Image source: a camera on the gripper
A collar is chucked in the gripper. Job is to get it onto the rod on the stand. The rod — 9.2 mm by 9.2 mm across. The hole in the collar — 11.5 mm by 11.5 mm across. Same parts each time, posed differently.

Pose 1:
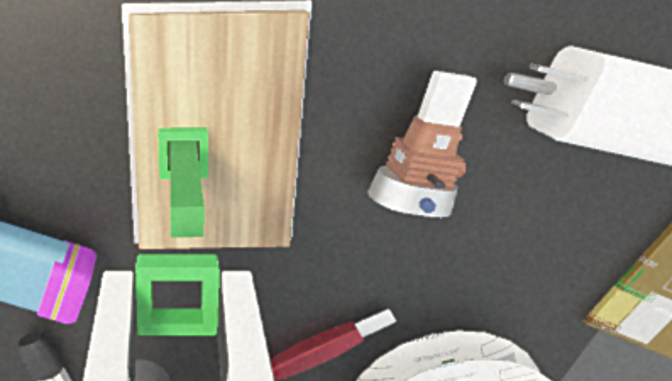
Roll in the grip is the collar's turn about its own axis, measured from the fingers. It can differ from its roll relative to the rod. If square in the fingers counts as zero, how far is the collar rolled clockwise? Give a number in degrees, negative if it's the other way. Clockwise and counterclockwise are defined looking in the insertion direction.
0
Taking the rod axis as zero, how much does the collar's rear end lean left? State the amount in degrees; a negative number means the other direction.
0
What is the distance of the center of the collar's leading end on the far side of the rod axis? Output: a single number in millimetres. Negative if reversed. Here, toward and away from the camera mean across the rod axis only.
3.1
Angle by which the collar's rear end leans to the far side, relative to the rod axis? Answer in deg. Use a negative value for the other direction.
0

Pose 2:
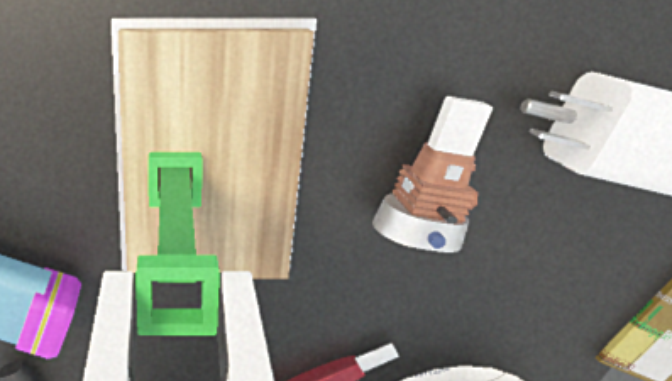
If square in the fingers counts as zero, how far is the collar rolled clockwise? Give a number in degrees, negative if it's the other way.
0
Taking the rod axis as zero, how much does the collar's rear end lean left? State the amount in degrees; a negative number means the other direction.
0
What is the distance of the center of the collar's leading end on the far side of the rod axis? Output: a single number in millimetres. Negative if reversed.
0.0
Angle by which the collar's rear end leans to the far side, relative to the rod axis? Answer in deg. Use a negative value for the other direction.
0

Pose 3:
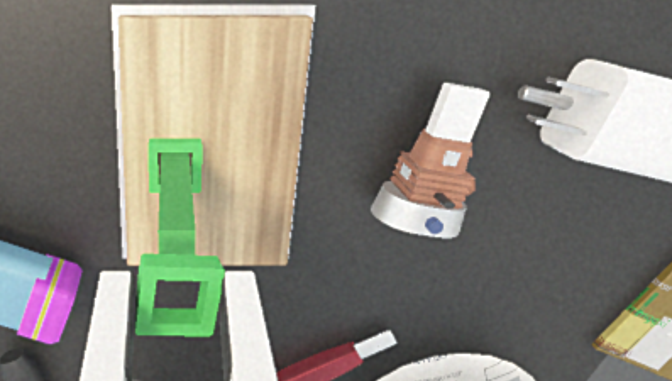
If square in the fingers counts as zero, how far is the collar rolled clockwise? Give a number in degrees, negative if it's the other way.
7
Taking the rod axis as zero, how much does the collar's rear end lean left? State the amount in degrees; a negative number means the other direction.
-8
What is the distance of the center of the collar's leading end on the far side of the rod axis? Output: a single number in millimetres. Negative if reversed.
3.3
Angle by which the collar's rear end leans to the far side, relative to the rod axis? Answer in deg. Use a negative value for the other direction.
0

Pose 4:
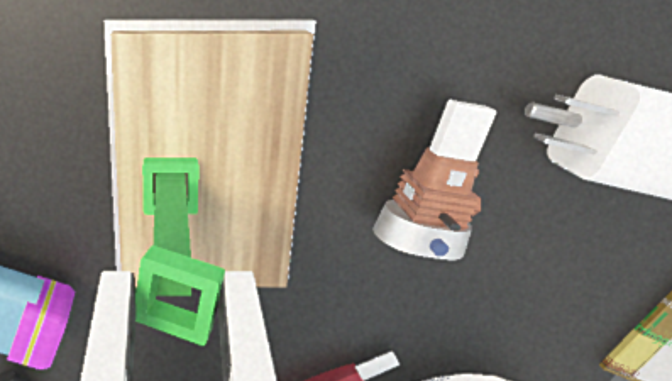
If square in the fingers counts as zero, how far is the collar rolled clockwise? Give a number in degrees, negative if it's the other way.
8
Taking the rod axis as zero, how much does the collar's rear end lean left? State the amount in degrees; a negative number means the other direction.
20
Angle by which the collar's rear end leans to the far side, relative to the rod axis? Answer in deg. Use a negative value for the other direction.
1
